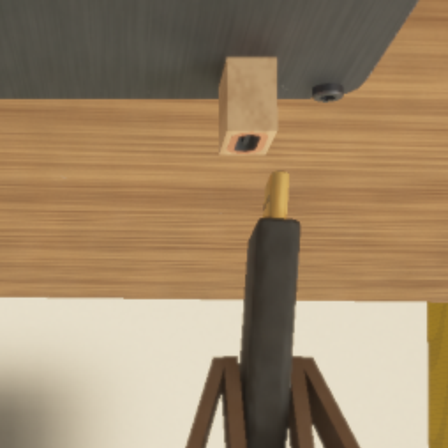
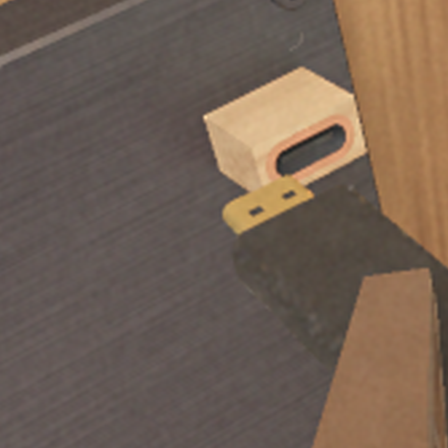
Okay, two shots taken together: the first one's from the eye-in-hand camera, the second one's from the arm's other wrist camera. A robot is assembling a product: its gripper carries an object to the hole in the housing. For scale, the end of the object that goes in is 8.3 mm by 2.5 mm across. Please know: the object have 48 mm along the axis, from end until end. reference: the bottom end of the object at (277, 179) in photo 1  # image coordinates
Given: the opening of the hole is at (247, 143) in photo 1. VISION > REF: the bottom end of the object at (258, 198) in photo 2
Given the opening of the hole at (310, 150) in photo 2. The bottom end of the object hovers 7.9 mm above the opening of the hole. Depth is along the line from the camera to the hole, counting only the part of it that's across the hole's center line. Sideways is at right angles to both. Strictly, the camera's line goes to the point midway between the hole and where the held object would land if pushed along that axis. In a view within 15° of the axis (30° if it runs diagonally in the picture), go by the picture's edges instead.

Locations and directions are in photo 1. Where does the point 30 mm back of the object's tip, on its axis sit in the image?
(262, 399)

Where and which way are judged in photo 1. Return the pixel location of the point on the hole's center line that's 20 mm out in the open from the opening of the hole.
(247, 280)

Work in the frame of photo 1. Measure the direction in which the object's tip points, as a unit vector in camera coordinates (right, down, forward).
[0.08, -0.99, 0.08]

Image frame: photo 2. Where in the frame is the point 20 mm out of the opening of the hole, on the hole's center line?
(421, 220)

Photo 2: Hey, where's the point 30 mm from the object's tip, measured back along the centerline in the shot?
(430, 357)

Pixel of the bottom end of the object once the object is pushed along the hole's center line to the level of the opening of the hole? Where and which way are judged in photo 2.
(219, 170)

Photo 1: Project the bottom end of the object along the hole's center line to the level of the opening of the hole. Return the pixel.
(277, 121)

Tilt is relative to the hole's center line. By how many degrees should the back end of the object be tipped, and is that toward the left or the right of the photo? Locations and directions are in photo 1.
4.0°, toward the right.

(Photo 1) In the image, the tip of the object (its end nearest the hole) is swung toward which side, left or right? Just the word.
right

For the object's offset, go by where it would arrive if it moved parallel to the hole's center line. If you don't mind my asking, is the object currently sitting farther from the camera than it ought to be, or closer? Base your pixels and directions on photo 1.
closer

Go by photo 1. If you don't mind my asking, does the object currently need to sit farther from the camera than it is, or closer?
farther

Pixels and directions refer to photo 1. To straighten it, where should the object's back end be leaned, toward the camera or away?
It should be leaned away from the camera.

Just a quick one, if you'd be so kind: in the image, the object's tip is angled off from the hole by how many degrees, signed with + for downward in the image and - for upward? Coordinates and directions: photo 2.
-4.9°

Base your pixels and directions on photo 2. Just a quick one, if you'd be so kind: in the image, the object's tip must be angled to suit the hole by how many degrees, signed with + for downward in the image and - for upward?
+4.9°
